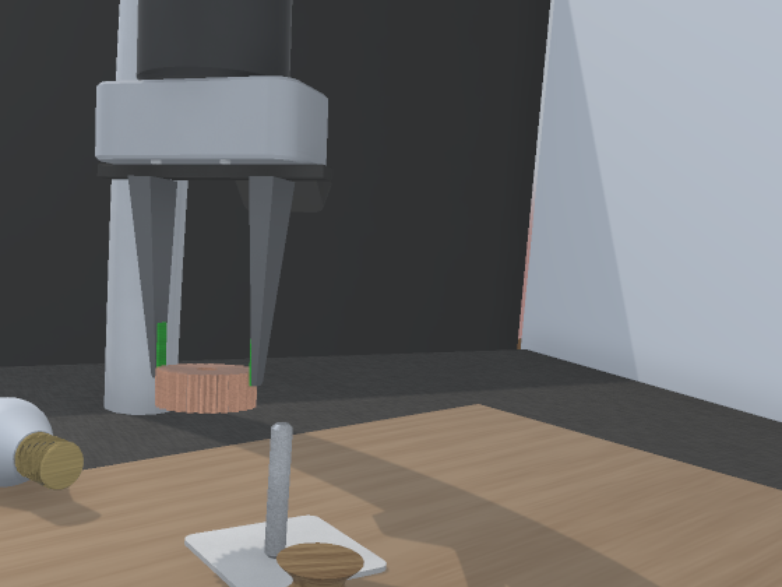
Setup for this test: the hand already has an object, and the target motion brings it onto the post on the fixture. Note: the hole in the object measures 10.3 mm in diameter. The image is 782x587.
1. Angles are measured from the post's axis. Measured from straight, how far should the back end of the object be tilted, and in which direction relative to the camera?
5°, toward the camera
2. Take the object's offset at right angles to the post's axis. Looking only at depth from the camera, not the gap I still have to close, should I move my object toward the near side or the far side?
Toward the near side.
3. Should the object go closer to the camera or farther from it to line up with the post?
Closer
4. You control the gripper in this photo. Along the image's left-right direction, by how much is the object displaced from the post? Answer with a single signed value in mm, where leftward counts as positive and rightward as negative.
+35.5 mm
